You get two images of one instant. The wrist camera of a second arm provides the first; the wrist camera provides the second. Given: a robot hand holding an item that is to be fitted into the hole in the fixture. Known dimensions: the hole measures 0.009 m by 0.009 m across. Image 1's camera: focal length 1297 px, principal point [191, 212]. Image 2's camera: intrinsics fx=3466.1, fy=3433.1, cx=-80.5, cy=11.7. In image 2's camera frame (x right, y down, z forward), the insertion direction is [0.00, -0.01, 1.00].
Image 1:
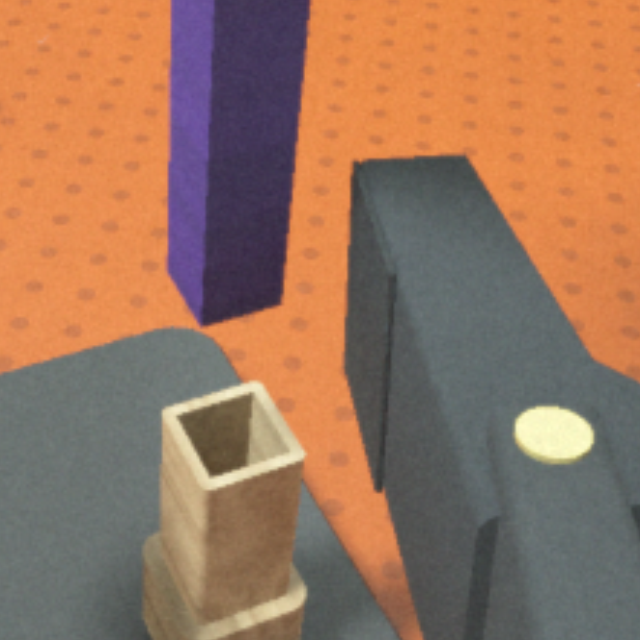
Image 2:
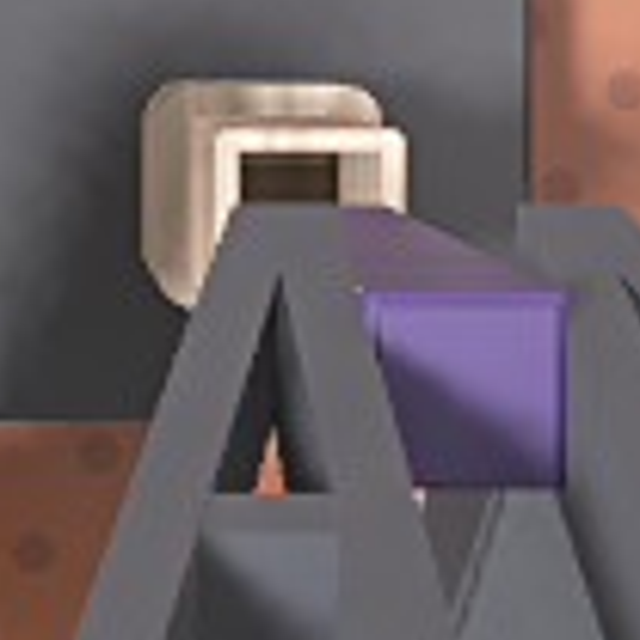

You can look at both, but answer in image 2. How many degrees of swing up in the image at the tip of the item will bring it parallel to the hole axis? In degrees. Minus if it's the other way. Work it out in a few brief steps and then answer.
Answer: Tip at [308, 272]
50 mm back along its center line: [443, 375]
If it were straight, that would be at [443, 375]
The difference has a component of 0.0 px down in the image
At about 23.89 px/mm, that's 0.0 / 23.89 = 0.0 mm
Its rear end leans asin(0.0 / 50) = 0° that way
Answer: 0

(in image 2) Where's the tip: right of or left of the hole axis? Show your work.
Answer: Tip at [308, 272], hole at [309, 222]
Gap along the axis ≈ 22.1 mm
Pushed straight in, it lands at [268, 242]
Its miss has a component of 40.9 px left
Scale that way ≈ 16.07 px/mm
Offset = 40.9 / 16.07 = 2.5 mm
Answer: left

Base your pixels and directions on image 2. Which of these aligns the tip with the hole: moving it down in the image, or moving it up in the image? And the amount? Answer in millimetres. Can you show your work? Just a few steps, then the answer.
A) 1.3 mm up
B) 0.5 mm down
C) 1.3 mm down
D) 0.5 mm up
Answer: Tip at [308, 272], hole at [309, 222]
Gap along the axis ≈ 22.1 mm
Pushed straight in, it lands at [268, 242]
Its miss has a component of 20.1 px down in the image
Scale that way ≈ 15.91 px/mm
Offset = 20.1 / 15.91 = 1.3 mm
Answer: A
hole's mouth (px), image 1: [232, 433]
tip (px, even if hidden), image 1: [223, 292]
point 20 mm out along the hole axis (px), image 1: [241, 293]
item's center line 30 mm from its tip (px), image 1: [238, 8]
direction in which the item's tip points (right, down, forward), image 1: [-0.02, 0.77, 0.64]
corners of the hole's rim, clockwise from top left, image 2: [236, 150], [381, 149], [382, 293], [237, 294]
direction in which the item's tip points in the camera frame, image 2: [0.00, -0.01, 1.00]
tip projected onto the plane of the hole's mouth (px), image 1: [215, 449]
